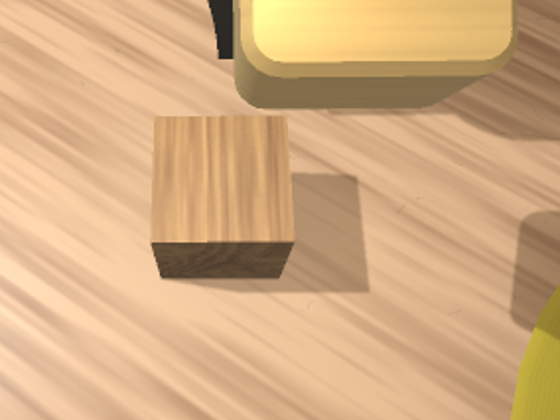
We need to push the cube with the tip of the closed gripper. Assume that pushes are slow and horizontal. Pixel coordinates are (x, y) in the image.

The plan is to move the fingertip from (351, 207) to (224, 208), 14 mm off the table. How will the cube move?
It slides along with almost no turn.
